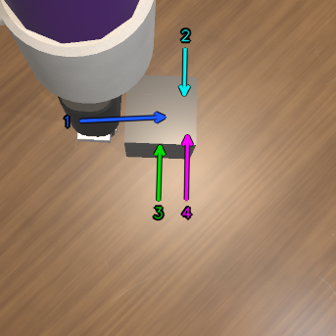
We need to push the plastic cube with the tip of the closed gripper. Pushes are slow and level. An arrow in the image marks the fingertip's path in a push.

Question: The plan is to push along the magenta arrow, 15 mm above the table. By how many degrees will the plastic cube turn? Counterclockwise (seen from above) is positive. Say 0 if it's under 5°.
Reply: 37
